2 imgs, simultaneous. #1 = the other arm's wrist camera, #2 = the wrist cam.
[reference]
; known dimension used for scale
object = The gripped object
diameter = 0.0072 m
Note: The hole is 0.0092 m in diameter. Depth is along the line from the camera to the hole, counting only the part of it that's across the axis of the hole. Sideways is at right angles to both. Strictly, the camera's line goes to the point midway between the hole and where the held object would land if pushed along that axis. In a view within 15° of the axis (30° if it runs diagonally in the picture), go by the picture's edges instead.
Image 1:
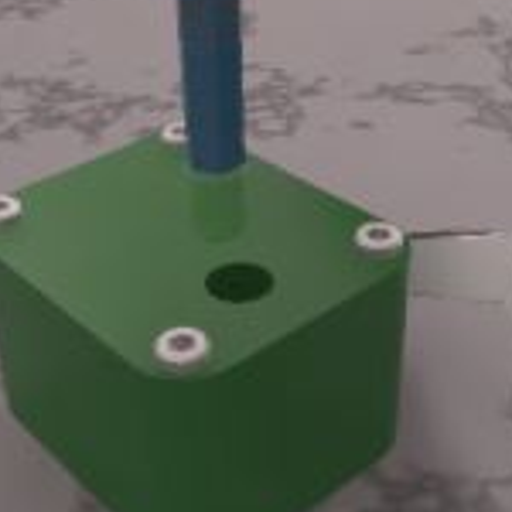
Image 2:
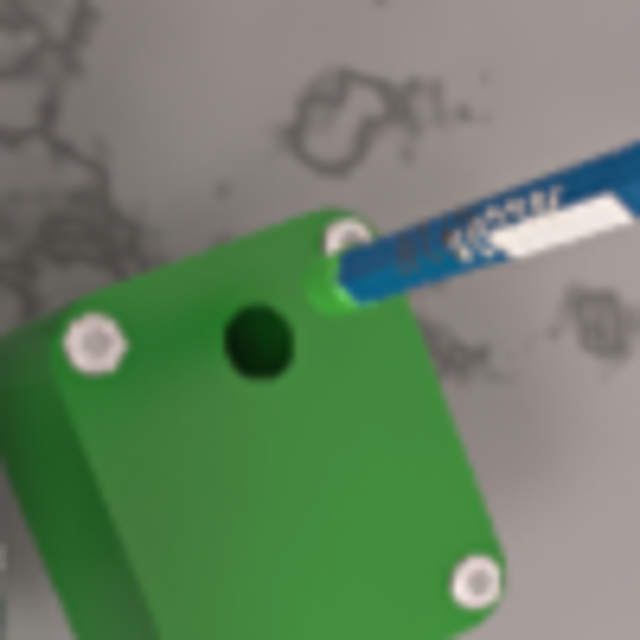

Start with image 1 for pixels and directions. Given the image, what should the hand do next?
Move the gripped object 2.2 mm to the right and 6.2 mm away from the viewer. Then slide it straight in.
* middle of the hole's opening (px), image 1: (239,282)
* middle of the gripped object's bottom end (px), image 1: (219,230)
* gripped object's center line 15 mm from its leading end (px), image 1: (213,115)
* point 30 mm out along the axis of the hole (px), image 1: (230,67)
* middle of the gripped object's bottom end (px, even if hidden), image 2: (329,286)
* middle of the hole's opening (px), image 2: (259,343)
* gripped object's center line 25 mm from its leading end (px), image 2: (424,253)
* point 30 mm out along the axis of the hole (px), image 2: (363,310)
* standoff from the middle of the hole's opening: 12.1 mm
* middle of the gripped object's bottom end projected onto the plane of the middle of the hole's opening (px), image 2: (289,300)
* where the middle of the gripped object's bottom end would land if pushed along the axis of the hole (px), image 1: (223,311)
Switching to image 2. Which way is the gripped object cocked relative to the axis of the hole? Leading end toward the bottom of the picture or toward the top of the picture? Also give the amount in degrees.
0°
